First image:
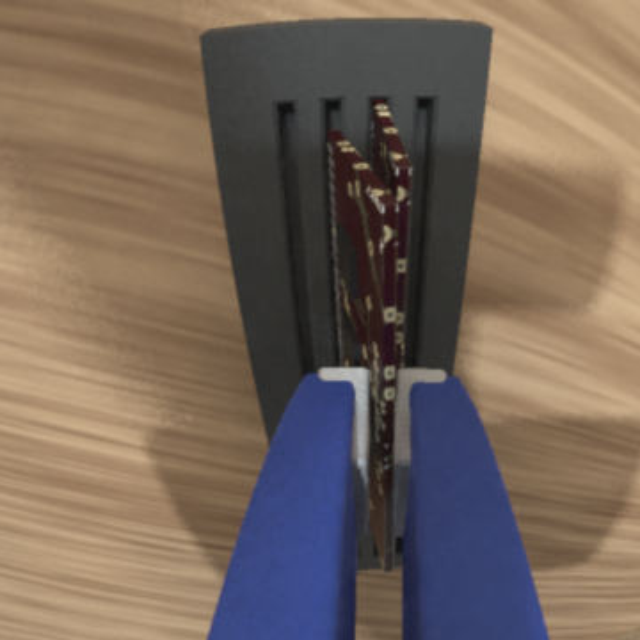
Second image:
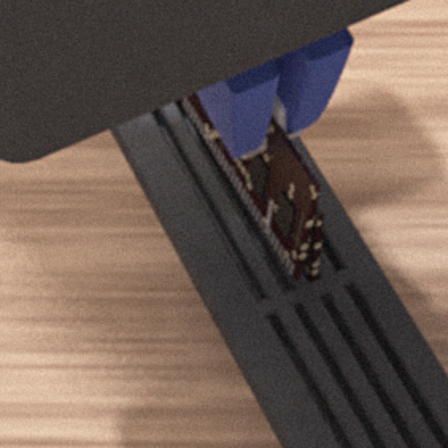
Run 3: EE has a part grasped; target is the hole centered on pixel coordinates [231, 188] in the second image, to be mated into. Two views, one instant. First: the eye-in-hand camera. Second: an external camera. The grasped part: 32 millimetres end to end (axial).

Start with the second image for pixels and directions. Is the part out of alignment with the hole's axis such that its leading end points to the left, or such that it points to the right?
Left
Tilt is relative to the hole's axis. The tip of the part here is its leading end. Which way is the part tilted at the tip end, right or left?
Left
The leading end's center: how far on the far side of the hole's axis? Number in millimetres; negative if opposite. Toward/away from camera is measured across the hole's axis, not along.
-2.9
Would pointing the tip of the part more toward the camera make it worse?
Yes
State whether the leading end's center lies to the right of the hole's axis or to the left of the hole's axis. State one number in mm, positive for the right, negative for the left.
1.6
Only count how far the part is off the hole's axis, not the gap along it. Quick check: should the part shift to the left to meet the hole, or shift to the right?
It should shift to the left.
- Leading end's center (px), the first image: [341, 313]
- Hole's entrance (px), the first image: [338, 282]
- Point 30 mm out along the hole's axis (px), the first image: [349, 405]
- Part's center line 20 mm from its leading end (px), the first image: [367, 384]
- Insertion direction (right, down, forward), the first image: [-0.12, -0.73, 0.67]
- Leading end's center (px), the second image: [237, 187]
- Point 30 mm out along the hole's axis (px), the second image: [234, 114]
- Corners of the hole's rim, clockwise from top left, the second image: [173, 98], [182, 95], [293, 286], [284, 289]
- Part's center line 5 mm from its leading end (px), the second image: [240, 172]
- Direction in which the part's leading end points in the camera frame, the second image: [-0.07, 0.70, 0.71]
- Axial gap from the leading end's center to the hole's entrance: 4.8 mm
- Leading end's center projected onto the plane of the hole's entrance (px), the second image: [237, 198]
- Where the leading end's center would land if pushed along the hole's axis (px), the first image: [340, 297]
